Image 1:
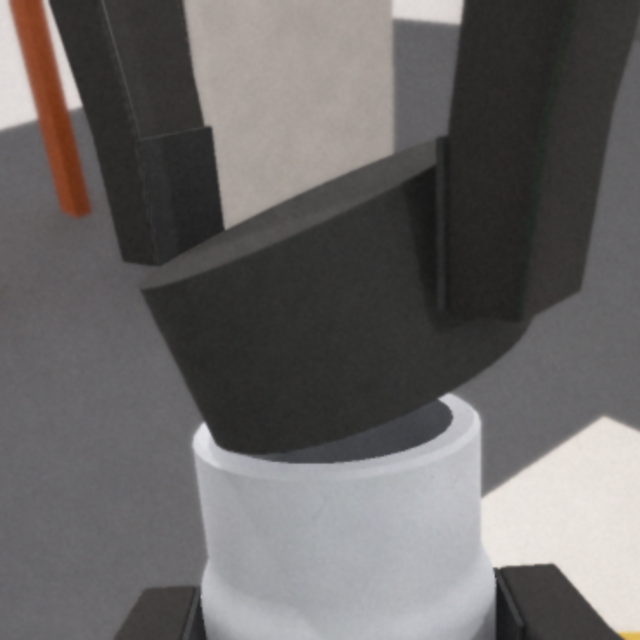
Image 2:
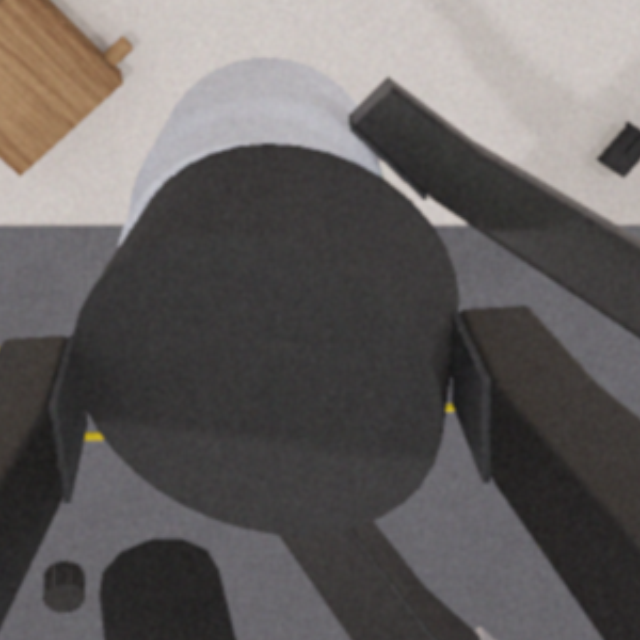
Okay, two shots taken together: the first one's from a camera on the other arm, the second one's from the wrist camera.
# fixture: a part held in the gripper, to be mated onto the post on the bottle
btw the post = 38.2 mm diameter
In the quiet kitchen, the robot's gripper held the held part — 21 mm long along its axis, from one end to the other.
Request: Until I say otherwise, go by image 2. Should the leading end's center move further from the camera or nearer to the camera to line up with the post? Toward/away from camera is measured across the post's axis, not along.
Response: Further

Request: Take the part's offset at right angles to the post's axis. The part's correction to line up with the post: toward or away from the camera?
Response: Away

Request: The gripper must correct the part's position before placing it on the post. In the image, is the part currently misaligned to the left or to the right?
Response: To the right

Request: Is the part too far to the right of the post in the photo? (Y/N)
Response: Y

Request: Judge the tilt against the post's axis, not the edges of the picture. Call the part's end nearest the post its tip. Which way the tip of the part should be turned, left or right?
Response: It should be turned to the left.

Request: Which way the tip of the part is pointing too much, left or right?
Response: It points too much to the right.

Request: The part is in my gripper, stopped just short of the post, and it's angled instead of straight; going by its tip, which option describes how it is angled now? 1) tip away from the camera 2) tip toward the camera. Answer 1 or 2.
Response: 2

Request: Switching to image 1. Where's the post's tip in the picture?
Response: (333, 420)

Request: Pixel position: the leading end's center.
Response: (365, 369)

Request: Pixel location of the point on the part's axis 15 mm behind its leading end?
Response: (320, 259)

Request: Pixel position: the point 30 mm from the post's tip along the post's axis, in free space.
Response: (316, 186)

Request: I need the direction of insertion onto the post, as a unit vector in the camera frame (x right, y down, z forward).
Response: [0.10, 0.93, 0.36]

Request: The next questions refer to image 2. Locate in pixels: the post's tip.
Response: (251, 279)

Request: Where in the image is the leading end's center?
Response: (287, 289)

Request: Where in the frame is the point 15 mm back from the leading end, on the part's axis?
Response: (261, 361)

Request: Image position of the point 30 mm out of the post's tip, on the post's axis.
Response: (240, 376)

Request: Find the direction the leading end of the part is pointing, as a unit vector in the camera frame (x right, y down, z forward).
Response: [0.32, -0.49, 0.81]

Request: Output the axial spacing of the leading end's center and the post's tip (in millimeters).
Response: 7

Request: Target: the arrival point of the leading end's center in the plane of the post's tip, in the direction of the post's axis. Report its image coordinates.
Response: (288, 269)

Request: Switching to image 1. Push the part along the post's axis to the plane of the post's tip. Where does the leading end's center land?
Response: (368, 423)

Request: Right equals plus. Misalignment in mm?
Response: 5 mm

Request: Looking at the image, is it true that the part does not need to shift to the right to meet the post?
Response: Yes
